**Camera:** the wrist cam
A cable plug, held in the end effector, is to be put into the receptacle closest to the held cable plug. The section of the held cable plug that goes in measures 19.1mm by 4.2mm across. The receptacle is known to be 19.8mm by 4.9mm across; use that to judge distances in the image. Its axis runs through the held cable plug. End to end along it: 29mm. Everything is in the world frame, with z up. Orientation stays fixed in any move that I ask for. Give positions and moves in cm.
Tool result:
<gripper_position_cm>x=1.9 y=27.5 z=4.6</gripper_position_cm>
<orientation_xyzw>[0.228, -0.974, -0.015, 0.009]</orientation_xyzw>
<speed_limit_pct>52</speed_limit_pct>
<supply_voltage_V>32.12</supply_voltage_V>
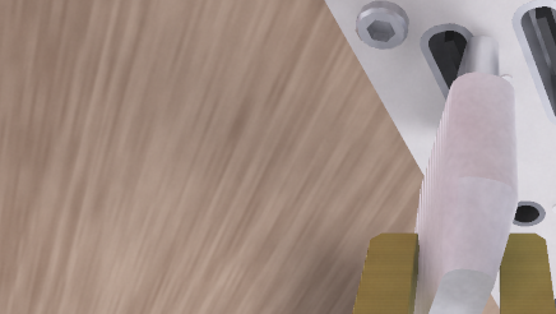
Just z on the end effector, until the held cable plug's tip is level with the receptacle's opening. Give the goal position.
x=1.9 y=27.5 z=4.6
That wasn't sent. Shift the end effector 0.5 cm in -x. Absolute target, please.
x=1.4 y=27.5 z=4.6
